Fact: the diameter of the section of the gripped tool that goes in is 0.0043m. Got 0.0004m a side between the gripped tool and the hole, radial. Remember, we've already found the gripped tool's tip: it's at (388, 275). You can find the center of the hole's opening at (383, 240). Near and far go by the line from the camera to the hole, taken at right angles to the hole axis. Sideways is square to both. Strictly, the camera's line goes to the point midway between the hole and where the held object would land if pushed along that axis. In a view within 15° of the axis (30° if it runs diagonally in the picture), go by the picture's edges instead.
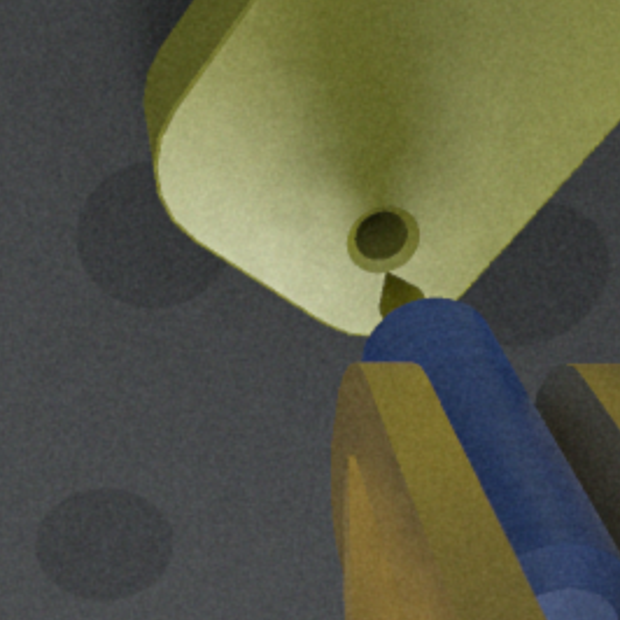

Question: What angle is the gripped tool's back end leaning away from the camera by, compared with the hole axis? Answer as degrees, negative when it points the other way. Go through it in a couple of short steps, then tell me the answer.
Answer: If it were straight, the gripped tool would be seen about 28° from end-on
It's seen about 28° from end-on
Its back end leans 28 - 28 = 0°
Answer: 0
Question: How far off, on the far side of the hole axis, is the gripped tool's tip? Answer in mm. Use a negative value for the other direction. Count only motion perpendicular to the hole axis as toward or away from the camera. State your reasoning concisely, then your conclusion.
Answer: Leading end at (388, 275), hole at (383, 240)
Gap along the axis ≈ 1.4 mm
Pushed straight in, it lands at (385, 269)
Its miss has a component of 27.0 px further from the camera
Scale that way ≈ 9.13 px/mm
Offset = 27.0 / 9.13 = 3.0 mm
Answer: 3.0
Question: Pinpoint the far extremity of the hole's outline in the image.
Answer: (393, 261)
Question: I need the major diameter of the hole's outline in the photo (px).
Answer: 55 px
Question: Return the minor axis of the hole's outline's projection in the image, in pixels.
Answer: 47 px
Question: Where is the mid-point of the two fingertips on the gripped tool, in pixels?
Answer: (460, 418)
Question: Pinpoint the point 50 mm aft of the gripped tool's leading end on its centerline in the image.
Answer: (539, 591)
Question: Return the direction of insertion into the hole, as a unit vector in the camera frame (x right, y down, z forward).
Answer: [0.00, -0.55, 0.84]
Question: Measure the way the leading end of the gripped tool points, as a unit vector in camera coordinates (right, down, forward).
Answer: [0.00, -0.55, 0.84]
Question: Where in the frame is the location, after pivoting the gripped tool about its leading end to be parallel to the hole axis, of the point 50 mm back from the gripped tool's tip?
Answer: (536, 592)
